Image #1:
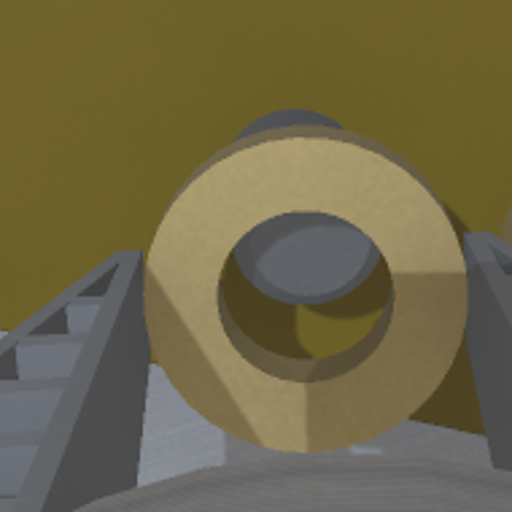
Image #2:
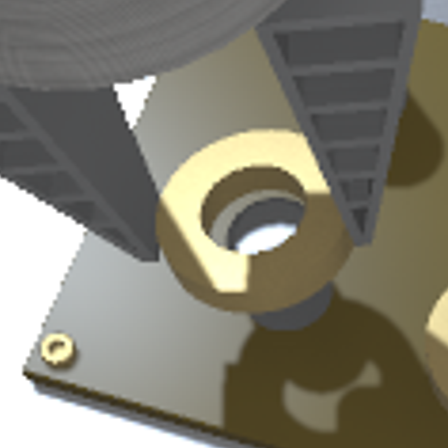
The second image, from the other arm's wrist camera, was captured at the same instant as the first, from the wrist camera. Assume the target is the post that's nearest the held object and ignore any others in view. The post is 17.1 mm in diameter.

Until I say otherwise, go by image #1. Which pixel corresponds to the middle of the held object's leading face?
(305, 277)
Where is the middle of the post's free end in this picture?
(311, 239)
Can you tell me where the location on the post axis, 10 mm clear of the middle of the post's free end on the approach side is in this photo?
(322, 277)
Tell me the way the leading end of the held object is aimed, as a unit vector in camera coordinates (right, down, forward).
[0.00, -0.13, 0.99]
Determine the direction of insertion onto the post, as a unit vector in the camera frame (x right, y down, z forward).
[-0.11, -0.25, 0.96]
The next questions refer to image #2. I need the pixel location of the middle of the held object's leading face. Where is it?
(262, 232)
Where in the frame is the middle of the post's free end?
(273, 234)
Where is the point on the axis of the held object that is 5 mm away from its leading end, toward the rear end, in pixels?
(255, 214)
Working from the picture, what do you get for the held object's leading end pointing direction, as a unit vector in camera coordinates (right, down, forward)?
[0.12, 0.47, 0.88]
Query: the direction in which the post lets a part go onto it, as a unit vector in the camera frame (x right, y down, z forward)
[0.01, 0.36, 0.93]
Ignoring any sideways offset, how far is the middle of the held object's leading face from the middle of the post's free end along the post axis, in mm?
4.7 mm
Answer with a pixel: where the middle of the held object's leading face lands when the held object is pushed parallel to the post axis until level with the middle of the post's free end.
(266, 246)
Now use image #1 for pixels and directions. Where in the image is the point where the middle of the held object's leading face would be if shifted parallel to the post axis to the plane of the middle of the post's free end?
(301, 260)
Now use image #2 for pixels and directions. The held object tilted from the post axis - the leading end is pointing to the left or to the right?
Right
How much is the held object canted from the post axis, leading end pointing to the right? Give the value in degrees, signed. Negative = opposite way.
+4
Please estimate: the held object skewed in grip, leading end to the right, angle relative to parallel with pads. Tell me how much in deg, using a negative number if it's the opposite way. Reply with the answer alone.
+1
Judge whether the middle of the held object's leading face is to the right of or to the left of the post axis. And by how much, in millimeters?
Left, 1.7 mm
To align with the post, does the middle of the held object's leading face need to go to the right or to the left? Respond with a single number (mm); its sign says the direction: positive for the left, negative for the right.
-1.7
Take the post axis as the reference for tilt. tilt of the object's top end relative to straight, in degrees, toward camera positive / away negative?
-8°
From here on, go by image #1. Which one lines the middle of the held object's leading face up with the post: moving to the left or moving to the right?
Right
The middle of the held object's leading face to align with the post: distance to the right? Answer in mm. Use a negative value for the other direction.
+1.6
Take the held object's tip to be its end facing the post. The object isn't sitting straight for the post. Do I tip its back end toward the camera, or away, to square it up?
Away
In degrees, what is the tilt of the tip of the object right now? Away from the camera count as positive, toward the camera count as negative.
+8°
